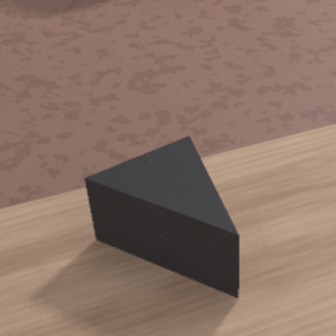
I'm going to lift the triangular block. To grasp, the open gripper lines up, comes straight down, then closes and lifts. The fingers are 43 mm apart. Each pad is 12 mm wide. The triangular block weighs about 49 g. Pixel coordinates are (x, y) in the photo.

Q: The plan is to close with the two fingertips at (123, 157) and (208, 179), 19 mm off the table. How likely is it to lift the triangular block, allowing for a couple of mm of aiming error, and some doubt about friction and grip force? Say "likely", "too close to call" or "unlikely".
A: too close to call
